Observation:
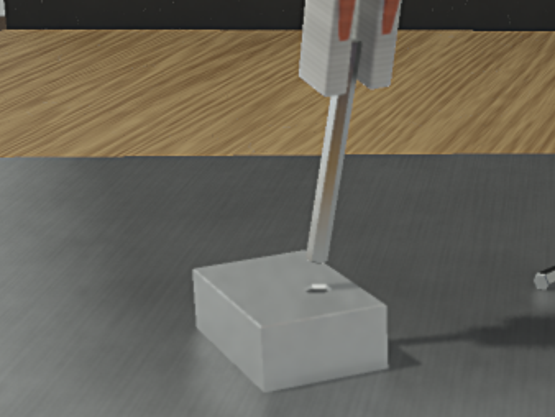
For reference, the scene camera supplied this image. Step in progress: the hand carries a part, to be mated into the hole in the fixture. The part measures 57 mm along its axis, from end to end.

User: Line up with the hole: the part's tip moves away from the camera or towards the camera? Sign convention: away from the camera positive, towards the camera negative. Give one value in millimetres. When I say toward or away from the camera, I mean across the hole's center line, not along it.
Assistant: 0
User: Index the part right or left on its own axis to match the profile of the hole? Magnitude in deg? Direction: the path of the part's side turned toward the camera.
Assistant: Can't tell exactly from this view: probably between 38° left and 2° left. A closer look or another angle would help.
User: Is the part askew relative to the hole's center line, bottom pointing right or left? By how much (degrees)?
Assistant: 11° left
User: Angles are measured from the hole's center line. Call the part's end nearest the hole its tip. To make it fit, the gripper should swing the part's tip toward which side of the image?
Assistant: Right
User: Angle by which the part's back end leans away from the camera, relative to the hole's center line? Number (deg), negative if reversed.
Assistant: -1
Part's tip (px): (316, 260)
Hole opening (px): (317, 289)
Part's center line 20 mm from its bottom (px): (328, 185)
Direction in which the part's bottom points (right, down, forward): [-0.13, 0.93, 0.35]
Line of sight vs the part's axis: 72°
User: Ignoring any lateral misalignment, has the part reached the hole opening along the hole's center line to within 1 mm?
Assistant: No
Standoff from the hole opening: 8 mm
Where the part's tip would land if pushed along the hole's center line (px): (317, 289)
